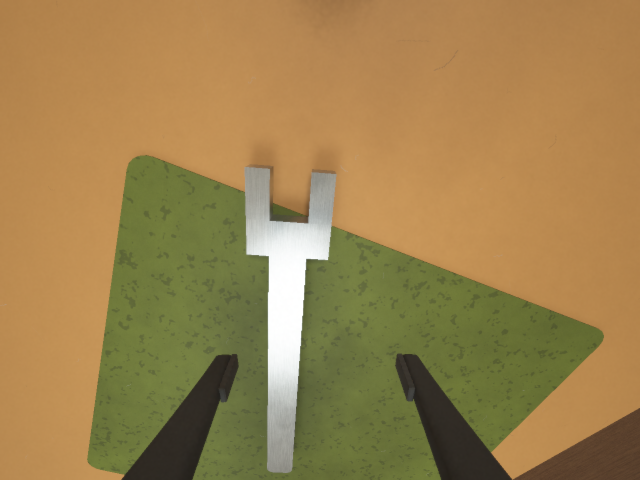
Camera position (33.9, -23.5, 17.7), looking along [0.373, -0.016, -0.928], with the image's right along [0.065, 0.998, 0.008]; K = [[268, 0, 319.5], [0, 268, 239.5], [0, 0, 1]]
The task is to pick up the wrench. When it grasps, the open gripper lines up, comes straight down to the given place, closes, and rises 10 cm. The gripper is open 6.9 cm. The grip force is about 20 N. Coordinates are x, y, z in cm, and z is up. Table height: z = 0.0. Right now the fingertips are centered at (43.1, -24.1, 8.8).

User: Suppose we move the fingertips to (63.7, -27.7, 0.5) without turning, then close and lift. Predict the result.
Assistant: It swings in the fingers, since they grip too far from its center of mass.

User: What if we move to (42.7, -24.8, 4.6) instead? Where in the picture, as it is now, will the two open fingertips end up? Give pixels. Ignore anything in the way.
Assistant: (245, 296) and (364, 296)

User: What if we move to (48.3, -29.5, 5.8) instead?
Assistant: (179, 391) and (291, 390)

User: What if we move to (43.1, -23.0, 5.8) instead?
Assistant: (273, 314) and (400, 314)

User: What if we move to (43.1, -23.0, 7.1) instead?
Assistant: (271, 330) and (409, 330)

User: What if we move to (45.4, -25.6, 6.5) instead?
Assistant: (231, 359) and (356, 359)

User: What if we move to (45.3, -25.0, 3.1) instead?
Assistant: (254, 317) and (358, 316)

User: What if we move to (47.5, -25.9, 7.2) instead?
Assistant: (228, 398) and (353, 398)

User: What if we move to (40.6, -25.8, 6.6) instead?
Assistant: (206, 285) and (351, 285)
